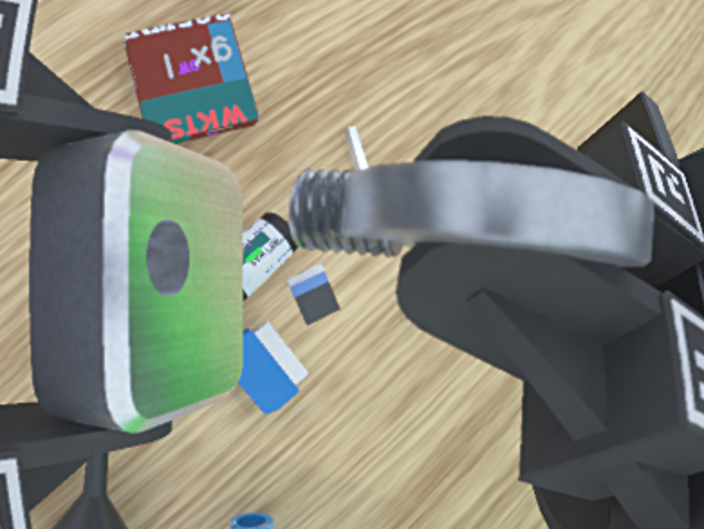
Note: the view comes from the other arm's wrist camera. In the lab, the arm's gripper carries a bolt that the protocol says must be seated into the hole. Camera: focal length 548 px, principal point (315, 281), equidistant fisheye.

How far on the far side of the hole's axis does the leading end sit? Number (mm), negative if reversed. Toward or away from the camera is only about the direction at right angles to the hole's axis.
+0.7
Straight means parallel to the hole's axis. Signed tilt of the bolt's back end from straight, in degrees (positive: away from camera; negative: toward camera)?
-3°
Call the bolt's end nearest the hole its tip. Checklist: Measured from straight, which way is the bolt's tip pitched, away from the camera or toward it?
The tip is pitched 3° away from the camera.
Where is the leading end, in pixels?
(305, 209)
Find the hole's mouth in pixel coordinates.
(169, 257)
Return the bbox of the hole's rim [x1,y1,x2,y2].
[146, 219, 189, 295]
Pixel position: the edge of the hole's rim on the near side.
(146, 260)
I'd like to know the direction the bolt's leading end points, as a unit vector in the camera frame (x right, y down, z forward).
[-0.92, -0.10, 0.38]
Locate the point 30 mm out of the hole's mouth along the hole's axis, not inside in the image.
(393, 253)
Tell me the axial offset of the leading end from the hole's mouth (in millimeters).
19.3
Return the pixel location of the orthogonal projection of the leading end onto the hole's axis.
(304, 254)
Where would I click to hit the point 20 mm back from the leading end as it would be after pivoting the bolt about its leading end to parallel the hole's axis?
(475, 203)
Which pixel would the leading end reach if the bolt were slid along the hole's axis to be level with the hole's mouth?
(170, 217)
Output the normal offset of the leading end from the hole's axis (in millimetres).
5.4
